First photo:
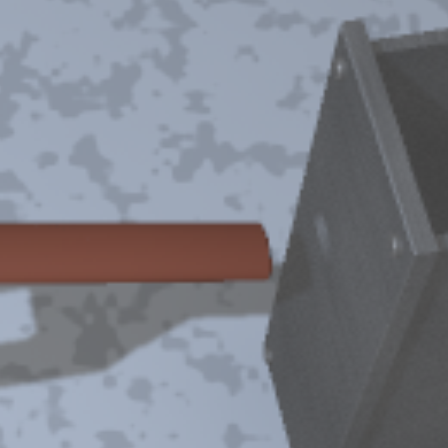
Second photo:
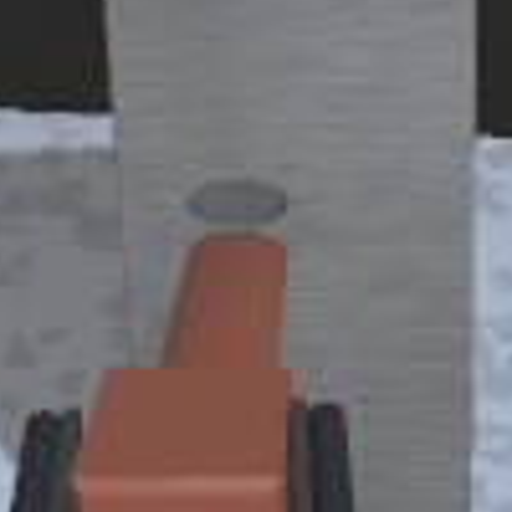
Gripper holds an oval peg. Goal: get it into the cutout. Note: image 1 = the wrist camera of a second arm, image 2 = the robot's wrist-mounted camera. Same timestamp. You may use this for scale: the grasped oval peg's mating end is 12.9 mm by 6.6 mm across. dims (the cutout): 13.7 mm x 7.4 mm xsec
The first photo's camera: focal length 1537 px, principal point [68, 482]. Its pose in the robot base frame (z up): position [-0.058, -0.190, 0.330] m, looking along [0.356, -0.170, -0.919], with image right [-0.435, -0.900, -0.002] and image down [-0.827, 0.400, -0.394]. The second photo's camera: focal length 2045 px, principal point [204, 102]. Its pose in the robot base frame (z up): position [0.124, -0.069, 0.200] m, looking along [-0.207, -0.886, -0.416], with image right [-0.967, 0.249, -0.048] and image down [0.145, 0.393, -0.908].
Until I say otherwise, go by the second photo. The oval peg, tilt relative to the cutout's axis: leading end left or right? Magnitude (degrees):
3° right
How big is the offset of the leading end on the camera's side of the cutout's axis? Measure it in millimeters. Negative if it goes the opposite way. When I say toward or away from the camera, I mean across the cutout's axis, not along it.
-1.0
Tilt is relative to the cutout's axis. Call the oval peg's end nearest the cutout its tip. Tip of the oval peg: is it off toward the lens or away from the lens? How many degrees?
Away from the lens, 11°
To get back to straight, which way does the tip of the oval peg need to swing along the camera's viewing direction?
Toward the camera
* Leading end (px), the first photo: [265, 251]
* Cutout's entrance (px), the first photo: [324, 238]
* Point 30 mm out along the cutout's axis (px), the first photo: [172, 263]
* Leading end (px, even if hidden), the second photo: [238, 253]
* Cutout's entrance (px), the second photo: [238, 204]
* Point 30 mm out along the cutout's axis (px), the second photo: [238, 320]
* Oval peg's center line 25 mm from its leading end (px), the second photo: [226, 317]
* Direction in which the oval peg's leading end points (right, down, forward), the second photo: [0.07, -0.23, 0.97]
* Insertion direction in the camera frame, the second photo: [0.01, -0.42, 0.91]
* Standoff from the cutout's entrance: 11.7 mm
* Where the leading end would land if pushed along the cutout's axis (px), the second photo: [238, 210]
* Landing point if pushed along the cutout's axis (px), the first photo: [323, 241]
